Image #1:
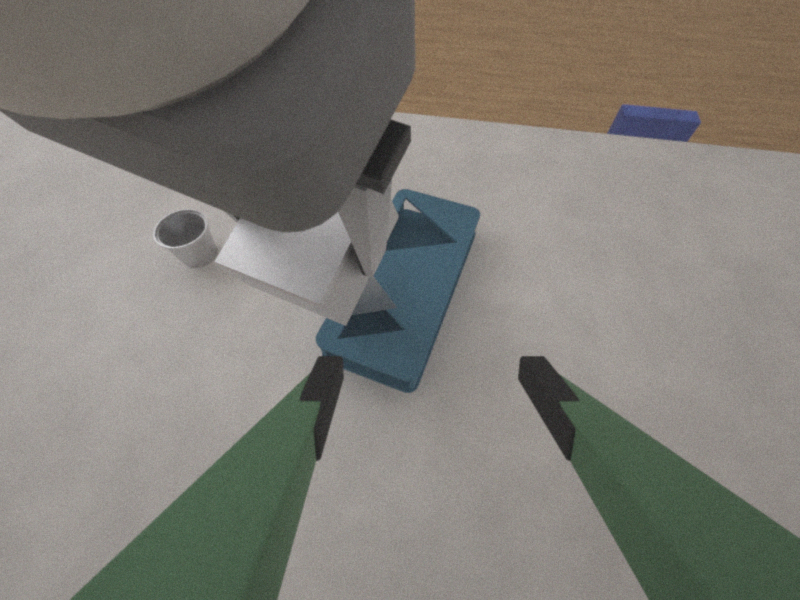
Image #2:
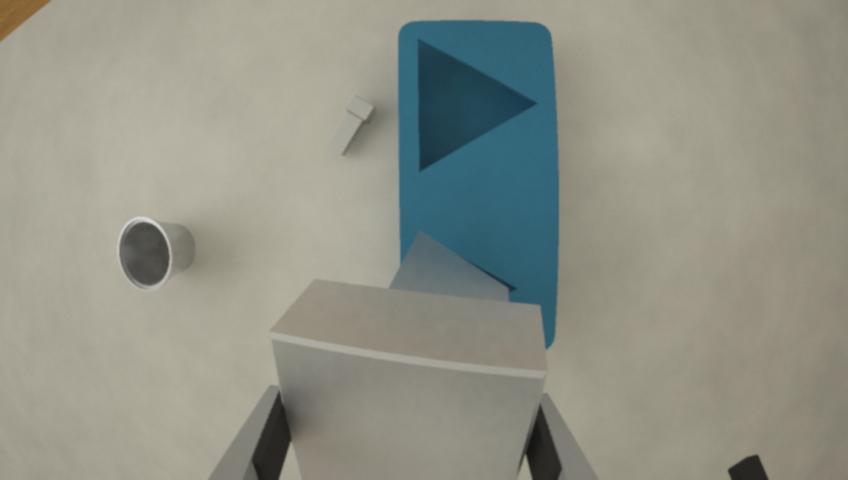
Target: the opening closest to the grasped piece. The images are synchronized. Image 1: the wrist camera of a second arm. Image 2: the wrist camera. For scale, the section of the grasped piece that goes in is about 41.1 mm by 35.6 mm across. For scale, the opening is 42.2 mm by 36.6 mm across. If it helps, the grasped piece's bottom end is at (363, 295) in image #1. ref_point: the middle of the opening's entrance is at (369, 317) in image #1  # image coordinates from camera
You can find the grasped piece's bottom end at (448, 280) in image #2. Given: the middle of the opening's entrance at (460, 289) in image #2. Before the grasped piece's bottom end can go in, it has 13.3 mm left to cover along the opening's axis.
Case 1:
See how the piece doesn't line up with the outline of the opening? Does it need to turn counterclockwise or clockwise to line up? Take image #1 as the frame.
counterclockwise
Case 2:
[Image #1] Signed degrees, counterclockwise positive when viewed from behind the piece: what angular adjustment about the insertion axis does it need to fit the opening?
+5
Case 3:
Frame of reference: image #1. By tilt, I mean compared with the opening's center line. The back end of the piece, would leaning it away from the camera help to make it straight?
Yes
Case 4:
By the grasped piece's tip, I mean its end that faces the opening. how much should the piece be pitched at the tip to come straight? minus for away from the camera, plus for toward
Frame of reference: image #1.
+9°
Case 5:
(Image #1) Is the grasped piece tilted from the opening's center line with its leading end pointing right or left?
Right
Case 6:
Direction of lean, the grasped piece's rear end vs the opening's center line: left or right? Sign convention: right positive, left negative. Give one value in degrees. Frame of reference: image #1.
-15
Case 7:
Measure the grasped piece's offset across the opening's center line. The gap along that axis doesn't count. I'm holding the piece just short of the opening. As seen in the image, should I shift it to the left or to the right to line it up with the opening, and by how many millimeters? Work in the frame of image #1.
To the right, 1.3 mm
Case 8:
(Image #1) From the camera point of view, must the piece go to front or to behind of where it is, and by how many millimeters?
To front, 8.4 mm
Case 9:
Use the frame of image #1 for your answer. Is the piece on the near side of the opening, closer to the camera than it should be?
No
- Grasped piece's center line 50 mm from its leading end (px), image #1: (331, 261)
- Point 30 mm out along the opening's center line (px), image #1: (365, 291)
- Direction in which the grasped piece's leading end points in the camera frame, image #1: [0.23, 0.32, 0.92]
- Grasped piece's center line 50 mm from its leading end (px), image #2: (426, 357)
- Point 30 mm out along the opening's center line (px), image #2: (464, 307)
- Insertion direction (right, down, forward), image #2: [0.04, -0.07, 1.00]
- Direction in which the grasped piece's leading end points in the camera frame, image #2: [0.18, -0.34, 0.92]
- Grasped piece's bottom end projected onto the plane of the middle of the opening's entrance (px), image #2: (447, 274)
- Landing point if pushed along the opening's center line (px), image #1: (365, 306)
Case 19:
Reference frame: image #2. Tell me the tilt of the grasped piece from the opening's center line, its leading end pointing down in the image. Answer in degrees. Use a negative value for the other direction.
-16
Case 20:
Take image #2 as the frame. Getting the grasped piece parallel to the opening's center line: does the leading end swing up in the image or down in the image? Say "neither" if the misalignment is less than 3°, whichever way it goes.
Down
